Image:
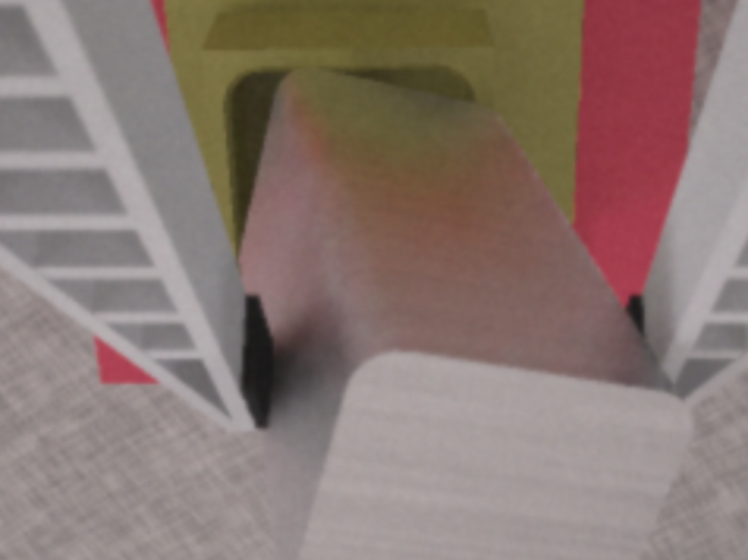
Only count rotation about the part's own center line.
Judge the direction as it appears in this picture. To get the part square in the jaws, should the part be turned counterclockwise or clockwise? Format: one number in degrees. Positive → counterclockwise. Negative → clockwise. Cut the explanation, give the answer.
16
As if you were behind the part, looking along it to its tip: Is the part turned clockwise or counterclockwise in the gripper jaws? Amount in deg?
16 degrees clockwise
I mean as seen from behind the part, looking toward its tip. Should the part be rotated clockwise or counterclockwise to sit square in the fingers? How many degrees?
16 degrees counterclockwise
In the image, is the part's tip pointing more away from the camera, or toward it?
away
